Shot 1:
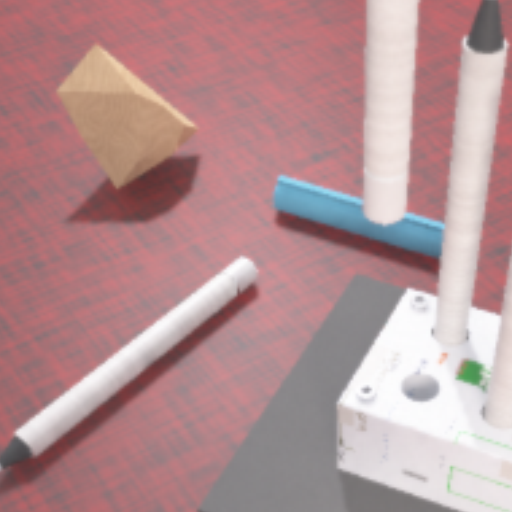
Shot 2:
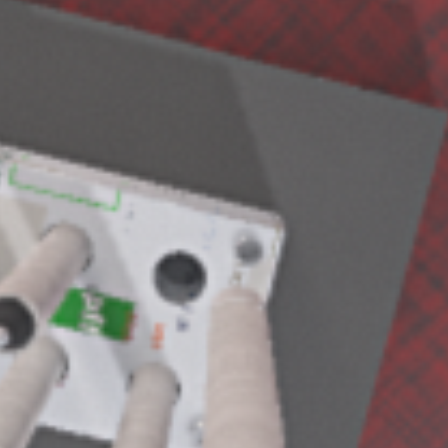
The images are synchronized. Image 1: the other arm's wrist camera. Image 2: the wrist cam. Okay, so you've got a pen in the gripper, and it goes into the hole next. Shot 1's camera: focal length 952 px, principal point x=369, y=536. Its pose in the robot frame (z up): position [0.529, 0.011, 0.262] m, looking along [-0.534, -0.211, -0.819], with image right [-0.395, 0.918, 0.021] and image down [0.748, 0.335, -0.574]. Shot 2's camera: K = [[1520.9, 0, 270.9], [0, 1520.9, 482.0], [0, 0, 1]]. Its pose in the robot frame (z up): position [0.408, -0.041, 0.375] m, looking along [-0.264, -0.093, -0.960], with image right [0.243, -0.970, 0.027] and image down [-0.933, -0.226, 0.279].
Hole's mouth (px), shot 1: x=420, y=387
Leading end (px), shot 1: x=384, y=214
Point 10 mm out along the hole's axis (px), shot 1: x=422, y=359
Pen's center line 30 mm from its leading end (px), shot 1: x=389, y=75
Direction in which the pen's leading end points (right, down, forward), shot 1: [-0.02, 0.60, 0.80]
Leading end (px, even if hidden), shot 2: x=237, y=312
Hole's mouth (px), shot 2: x=179, y=278
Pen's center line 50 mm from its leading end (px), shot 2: x=241, y=393
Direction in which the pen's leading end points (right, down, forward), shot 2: [-0.03, -0.31, 0.95]
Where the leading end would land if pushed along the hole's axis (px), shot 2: x=235, y=265
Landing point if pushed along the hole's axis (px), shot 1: x=377, y=388
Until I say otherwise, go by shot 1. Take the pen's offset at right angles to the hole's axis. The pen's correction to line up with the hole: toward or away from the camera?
Away
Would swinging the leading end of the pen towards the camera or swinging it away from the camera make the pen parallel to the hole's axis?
Away
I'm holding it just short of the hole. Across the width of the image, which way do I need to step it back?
To the right.
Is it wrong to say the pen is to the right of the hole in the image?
Yes
